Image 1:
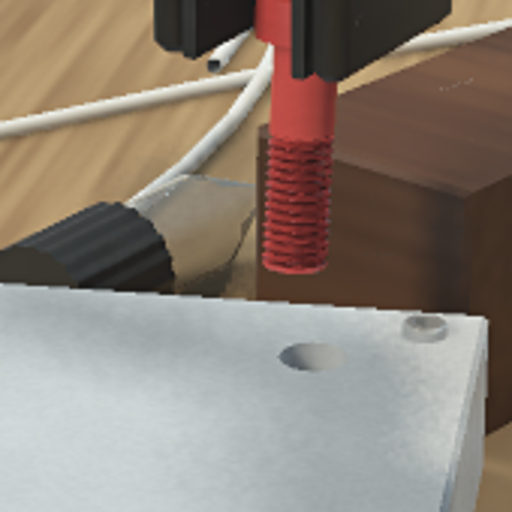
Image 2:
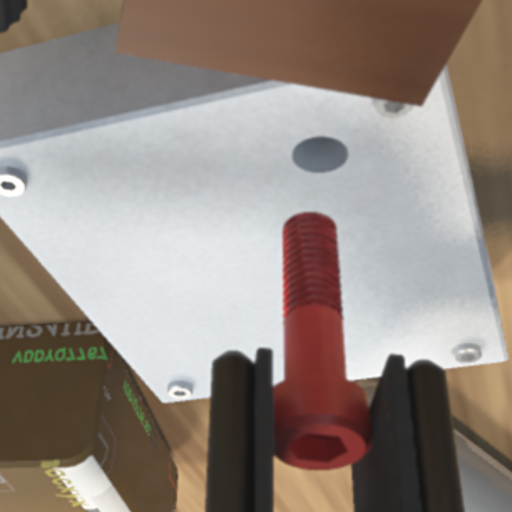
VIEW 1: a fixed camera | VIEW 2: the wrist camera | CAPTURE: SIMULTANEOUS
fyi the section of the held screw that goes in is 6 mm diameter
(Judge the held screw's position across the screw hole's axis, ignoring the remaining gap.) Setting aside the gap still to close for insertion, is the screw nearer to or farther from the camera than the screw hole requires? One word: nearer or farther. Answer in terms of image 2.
farther
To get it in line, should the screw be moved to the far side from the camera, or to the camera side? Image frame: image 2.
To the camera side, 1 mm.
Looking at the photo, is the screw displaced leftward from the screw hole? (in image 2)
Yes
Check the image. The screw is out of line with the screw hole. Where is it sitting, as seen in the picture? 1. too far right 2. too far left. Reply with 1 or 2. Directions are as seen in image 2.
2
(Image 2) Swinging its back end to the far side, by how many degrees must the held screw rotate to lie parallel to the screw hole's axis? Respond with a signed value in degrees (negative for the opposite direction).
6
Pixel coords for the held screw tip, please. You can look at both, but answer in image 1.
(294, 264)
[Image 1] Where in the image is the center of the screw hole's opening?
(313, 356)
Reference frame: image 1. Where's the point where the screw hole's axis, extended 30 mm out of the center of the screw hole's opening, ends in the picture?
(317, 44)
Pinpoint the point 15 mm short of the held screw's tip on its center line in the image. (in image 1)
(303, 103)
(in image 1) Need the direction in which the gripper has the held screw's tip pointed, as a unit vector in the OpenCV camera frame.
[-0.04, 0.95, 0.32]
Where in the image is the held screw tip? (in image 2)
(309, 228)
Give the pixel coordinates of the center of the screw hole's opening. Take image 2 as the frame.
(320, 155)
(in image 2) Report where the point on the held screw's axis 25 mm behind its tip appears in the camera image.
(317, 443)
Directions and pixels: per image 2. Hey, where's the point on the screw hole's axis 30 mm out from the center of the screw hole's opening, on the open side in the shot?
(332, 406)
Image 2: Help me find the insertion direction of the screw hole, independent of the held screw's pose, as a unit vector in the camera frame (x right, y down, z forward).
[0.04, -0.77, 0.64]
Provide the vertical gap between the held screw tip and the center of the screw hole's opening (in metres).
0.009 m
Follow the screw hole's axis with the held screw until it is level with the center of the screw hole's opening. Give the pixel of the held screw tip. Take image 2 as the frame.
(307, 161)
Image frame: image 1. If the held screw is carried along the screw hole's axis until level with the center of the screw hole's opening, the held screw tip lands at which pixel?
(294, 358)
